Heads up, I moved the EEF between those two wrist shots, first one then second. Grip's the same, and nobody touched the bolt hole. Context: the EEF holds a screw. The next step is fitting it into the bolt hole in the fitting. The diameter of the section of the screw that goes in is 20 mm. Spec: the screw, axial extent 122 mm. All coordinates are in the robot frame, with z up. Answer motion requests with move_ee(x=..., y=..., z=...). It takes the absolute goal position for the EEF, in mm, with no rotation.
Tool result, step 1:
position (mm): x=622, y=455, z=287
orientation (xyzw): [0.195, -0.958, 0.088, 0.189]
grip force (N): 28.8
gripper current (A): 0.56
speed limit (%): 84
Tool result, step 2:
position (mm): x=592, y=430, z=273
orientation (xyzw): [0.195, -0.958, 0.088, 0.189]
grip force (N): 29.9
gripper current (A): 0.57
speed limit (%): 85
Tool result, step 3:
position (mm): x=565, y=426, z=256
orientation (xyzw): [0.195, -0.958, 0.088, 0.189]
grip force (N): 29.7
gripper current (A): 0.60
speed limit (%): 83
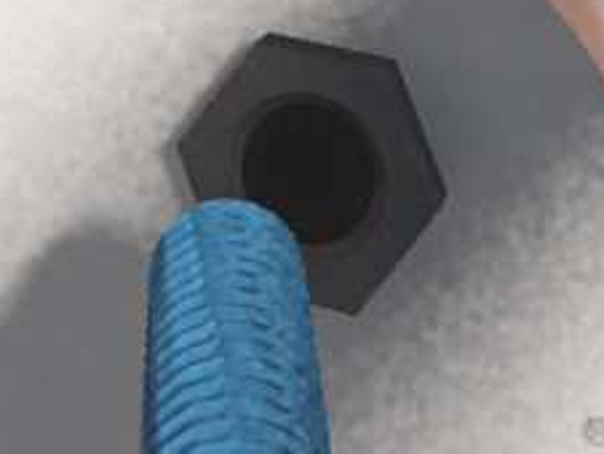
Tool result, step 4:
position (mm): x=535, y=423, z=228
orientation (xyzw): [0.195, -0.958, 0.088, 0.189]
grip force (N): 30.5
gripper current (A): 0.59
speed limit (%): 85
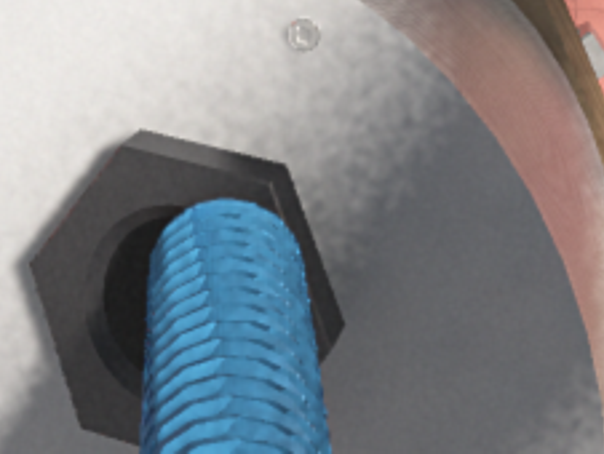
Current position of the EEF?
x=535, y=423, z=228

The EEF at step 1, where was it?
x=622, y=455, z=287

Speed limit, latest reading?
85%
